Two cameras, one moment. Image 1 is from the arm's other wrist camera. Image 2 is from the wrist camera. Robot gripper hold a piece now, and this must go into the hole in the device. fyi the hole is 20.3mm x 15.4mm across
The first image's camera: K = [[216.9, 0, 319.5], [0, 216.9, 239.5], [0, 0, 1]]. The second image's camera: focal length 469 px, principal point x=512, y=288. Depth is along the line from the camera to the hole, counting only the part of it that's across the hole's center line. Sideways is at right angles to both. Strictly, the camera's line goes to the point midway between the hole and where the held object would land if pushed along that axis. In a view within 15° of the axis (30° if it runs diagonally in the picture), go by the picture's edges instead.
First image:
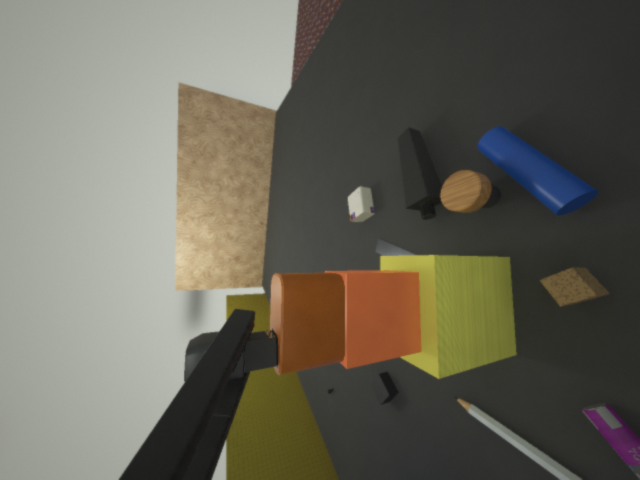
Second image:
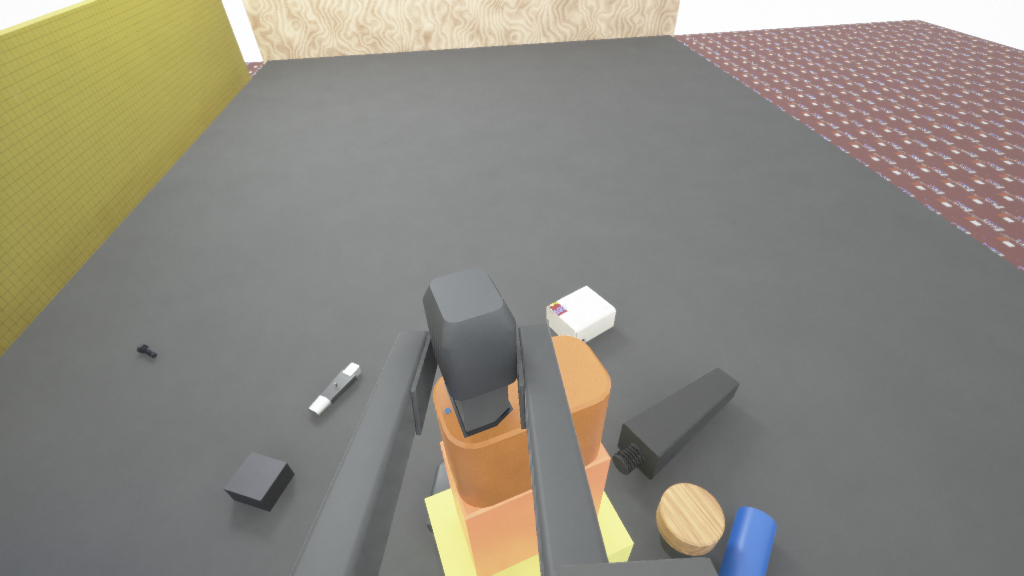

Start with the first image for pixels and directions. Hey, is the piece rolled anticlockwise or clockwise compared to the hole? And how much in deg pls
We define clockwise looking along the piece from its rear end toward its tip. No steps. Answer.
0 deg
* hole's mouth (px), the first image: x=274, y=346
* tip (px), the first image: x=273, y=346
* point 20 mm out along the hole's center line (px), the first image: x=239, y=351
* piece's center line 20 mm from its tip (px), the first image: x=238, y=351
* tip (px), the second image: x=479, y=398
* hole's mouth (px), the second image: x=479, y=399
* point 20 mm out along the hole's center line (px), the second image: x=474, y=359
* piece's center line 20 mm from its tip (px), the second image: x=473, y=357
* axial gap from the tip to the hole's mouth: 0.001 m
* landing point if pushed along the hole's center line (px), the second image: x=479, y=399
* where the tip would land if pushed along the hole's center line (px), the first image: x=274, y=346
